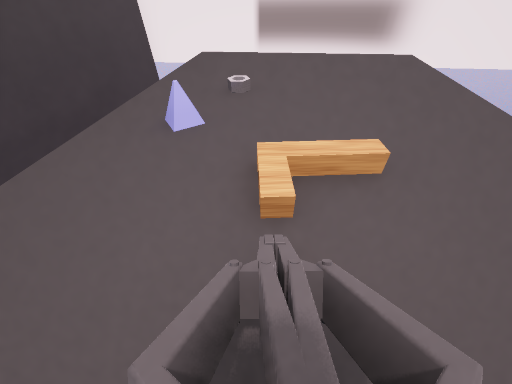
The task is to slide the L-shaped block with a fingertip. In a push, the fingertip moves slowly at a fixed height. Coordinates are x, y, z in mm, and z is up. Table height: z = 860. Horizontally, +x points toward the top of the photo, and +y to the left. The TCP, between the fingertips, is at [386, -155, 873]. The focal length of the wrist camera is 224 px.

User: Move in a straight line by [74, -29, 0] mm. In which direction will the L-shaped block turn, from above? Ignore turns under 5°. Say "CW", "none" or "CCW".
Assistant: none
